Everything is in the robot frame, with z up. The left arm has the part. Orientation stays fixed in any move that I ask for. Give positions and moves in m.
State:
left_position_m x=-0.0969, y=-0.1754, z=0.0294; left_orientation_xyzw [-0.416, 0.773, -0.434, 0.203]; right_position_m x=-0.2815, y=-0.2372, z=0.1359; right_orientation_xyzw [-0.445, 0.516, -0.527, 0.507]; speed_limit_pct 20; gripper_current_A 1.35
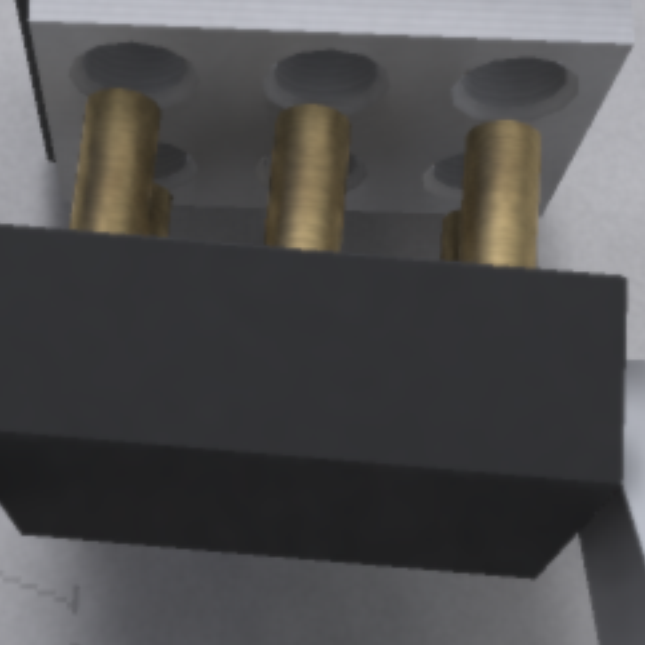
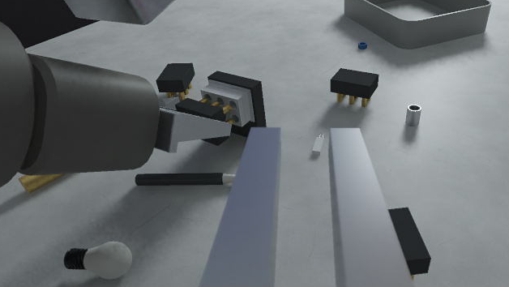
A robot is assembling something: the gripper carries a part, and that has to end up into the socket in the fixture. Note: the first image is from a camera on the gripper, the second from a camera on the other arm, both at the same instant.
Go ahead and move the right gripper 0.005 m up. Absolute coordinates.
x=-0.2815, y=-0.2372, z=0.1409

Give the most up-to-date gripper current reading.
1.35 A
